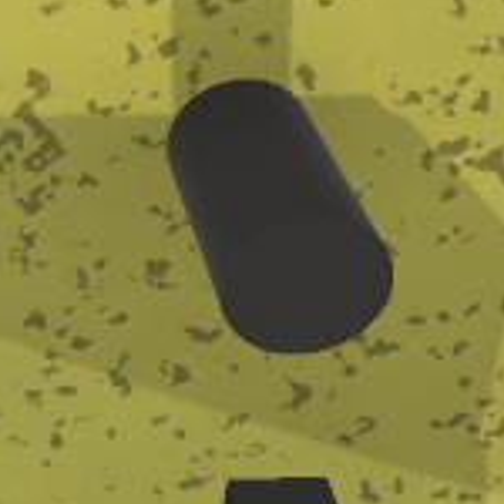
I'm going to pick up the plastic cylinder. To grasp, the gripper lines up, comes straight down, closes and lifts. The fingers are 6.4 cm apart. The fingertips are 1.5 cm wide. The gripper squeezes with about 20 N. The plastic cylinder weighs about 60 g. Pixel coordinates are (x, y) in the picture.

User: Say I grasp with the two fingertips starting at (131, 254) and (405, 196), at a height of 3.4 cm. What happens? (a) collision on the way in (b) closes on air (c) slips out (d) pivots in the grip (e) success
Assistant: e
